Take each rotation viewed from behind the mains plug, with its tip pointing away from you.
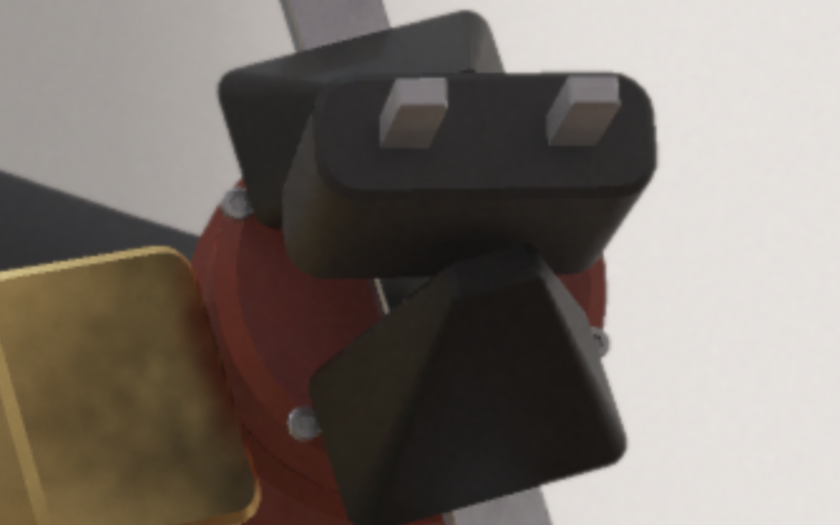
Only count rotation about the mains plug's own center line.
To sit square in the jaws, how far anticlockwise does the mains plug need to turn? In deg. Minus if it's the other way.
-14.5
